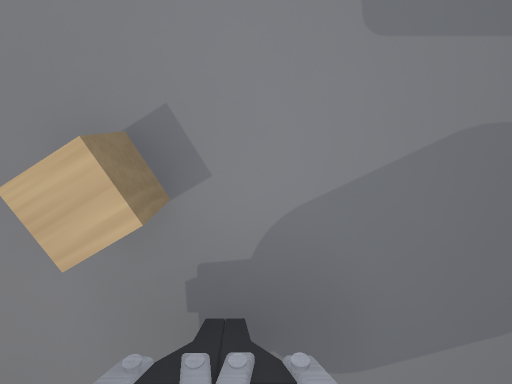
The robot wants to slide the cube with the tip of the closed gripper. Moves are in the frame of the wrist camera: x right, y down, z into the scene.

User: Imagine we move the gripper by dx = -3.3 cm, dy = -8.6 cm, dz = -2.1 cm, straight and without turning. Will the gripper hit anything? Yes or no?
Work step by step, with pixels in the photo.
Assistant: Path of the gripper's tip: (226, 349) to (82, 44)
Height above the table: 0.8 cm to 0.8 cm
After 2.8 cm, a finger hits the cube at (86, 257).
Answer: Yes

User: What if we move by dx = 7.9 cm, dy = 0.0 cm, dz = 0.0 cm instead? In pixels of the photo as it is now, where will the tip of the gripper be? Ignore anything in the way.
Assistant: (476, 349)
